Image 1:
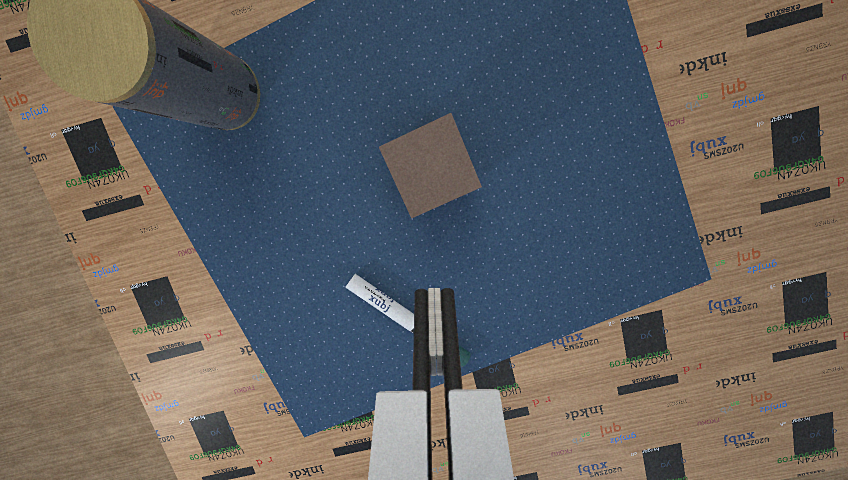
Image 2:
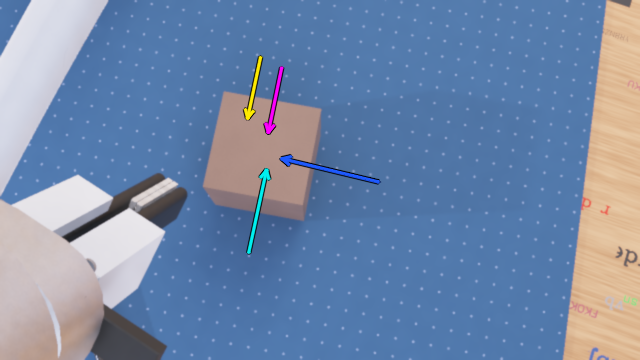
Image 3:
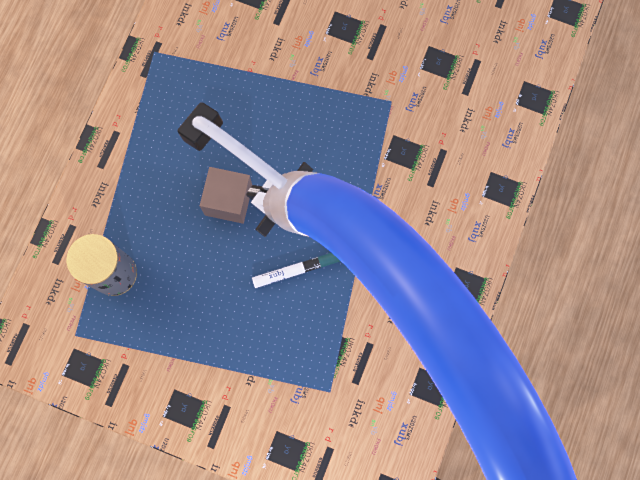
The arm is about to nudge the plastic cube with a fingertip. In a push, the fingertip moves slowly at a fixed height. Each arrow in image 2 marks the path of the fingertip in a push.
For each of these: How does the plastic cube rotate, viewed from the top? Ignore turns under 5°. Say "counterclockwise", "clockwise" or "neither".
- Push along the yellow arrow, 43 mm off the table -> counterclockwise
